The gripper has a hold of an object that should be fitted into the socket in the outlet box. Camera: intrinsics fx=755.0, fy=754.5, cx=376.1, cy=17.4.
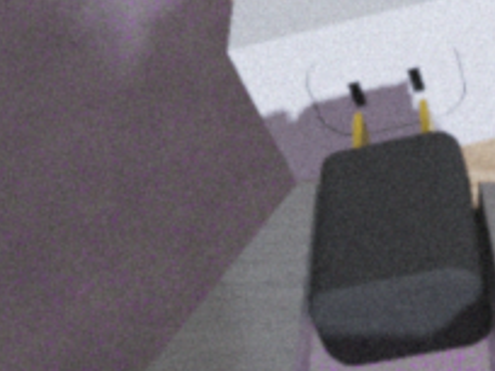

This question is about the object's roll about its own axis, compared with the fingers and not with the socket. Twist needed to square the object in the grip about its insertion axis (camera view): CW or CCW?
CW
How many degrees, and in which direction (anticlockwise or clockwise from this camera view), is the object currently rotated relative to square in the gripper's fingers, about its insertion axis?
16°, anticlockwise
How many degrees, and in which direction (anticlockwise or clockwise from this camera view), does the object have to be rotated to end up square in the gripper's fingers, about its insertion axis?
16°, clockwise
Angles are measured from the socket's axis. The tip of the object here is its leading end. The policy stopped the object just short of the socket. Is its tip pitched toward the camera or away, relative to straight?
Its tip is pitched away from the camera.
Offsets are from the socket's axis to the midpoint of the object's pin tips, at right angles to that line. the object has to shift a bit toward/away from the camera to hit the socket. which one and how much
away, 4.2 mm
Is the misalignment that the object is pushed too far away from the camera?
No
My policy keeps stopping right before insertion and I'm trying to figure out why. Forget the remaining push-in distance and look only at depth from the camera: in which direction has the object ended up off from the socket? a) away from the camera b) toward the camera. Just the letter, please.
b
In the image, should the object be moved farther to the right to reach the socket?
No
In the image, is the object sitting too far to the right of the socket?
Yes
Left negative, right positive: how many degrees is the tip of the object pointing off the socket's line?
3°
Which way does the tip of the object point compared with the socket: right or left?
Right
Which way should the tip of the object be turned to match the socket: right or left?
Left
